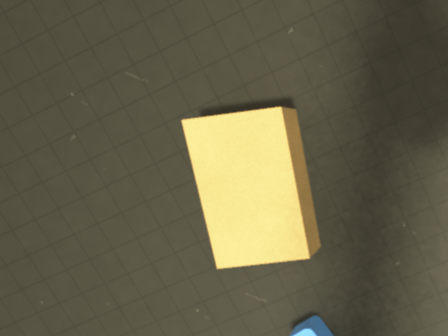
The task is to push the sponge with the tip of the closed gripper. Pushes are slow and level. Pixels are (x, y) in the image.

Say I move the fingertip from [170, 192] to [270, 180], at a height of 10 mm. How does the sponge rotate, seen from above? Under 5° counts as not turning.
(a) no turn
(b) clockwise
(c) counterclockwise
b
